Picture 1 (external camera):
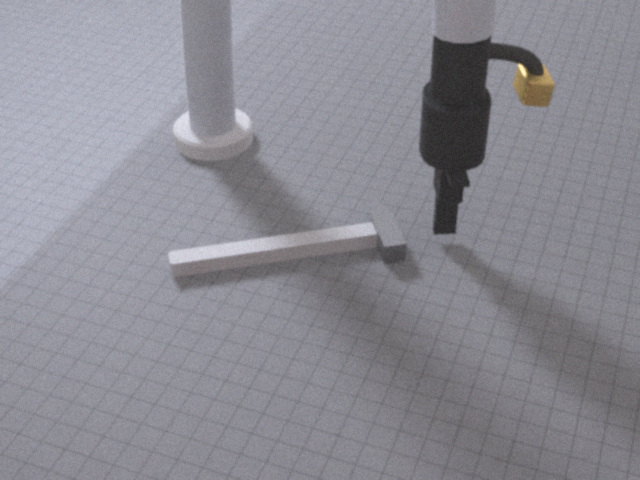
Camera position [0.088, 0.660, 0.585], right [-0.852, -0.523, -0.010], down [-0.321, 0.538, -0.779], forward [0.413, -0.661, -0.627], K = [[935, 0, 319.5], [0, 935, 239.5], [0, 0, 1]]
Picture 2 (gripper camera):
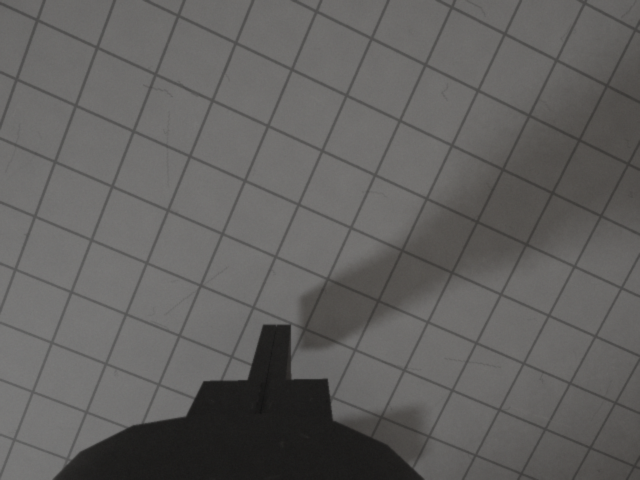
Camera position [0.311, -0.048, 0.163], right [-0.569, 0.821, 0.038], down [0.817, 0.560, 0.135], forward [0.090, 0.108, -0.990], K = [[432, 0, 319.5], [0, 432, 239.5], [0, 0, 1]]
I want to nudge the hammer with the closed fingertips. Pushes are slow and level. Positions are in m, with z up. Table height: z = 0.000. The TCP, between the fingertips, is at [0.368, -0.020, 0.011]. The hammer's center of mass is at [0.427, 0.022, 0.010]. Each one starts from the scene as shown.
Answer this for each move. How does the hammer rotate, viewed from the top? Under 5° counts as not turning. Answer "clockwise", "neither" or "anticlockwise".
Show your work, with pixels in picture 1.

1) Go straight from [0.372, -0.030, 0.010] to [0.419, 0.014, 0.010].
Center of mass: [370, 234]
Path: [443, 225] to [381, 234]
The line of the push goes through the center of mass.
That leaves almost no lever to turn it.
Answer: neither

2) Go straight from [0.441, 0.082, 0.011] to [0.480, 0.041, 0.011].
Center of mass: [370, 234]
Path: [327, 264] to [314, 228]
Looking along the push, its line passes 0.052 m left of the center of mass.
Pushing on the left turns it clockwise.
Answer: clockwise

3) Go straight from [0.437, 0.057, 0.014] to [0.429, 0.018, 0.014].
Center of mass: [370, 234]
Path: [344, 248] to [370, 230]
Looking along the push, its line passes 0.002 m left of the center of mass.
The fingertip meets that side 56° from head-on, so it slides along it, and the force ends up left of the center of mass.
That turns it clockwise.
Answer: clockwise

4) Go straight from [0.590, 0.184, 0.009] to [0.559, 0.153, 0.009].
Center of mass: [370, 234]
Path: [136, 272] to [182, 265]
The line of the push goes through the center of mass.
That leaves almost no lever to turn it.
Answer: neither

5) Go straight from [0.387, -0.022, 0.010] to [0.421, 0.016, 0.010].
Center of mass: [370, 234]
Path: [427, 224] to [379, 233]
Looking along the push, its line passes 0.001 m left of the center of mass.
That leaves almost no lever to turn it.
Answer: neither
